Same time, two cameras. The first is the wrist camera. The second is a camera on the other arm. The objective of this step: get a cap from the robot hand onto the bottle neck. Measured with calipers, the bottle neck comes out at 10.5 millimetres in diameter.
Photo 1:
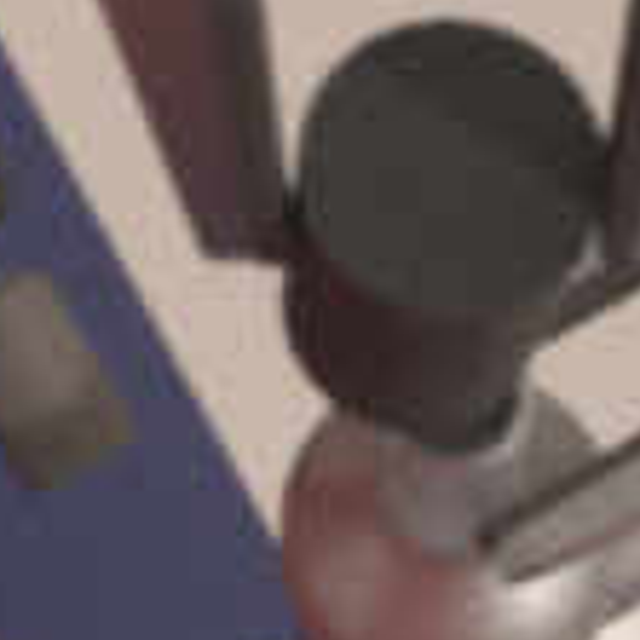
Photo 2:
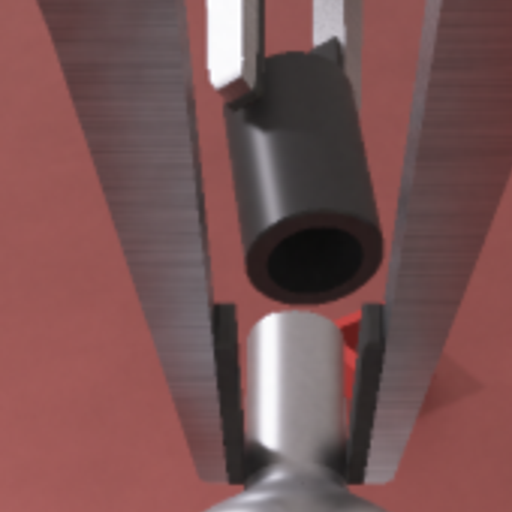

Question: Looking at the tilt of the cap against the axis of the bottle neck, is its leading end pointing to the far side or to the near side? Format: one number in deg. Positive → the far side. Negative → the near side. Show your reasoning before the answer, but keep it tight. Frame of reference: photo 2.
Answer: Leading end at (315, 261)
20 mm back along its center line: (292, 131)
If it were straight, that would be at (313, 134)
The difference has a component of 4.3 px to the near side
At about 6.61 px/mm, that's 4.3 / 6.61 = 0.7 mm
Its rear end leans asin(0.7 / 20) = 2° that way, so its leading end points to the far side
So: 2

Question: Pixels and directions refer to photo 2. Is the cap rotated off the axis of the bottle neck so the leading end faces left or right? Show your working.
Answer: Leading end at (315, 261)
20 mm back along its center line: (292, 131)
If it were straight, that would be at (313, 134)
The difference has a component of 20.9 px left
At about 8.28 px/mm, that's 20.9 / 8.28 = 2.5 mm
Its rear end leans asin(2.5 / 20) = 7° that way, so its leading end points right
So: Right

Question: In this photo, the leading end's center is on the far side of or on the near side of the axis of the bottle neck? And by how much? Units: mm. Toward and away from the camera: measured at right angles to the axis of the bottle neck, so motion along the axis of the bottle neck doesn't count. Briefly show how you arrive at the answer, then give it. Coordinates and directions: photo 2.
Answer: Photo 2: leading end at (315, 261), bottle neck at (295, 342)
Photo 1: leading end at (411, 305), bottle neck at (453, 393)
Let g be the gap along the axis, d the offset away from photo 2's camera, and s the offset to the right in photo 2
s ≈ 2.2 mm
In photo 2 it looks 8.9 mm out along the axis: 0.78 g - 0.63 d + 0.01 s = 8.9
In photo 1 it looks -2.7 mm across the axis (right is positive): -0.83 d - 0.56 s = -2.7
Solving: g = 12.8 mm, d = 1.8 mm
So: Far side, 1.8 mm

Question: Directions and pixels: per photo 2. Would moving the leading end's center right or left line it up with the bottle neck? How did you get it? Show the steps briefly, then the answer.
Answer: Leading end at (315, 261), bottle neck at (295, 342)
Gap along the axis ≈ 12.9 mm
Pushed straight on, it lands at (316, 352)
Its miss has a component of 20.6 px right
Scale that way ≈ 9.19 px/mm
Offset = 20.6 / 9.19 = 2.2 mm
So: Left
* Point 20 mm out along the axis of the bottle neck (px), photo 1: (457, 273)
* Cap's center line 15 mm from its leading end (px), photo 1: (435, 224)
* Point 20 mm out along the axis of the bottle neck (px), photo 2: (295, 203)
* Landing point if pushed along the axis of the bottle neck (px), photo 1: (413, 380)

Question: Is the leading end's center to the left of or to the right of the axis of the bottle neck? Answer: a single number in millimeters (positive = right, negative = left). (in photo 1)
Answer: -2.7

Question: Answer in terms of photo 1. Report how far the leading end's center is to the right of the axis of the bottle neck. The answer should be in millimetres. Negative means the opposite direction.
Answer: -2.7
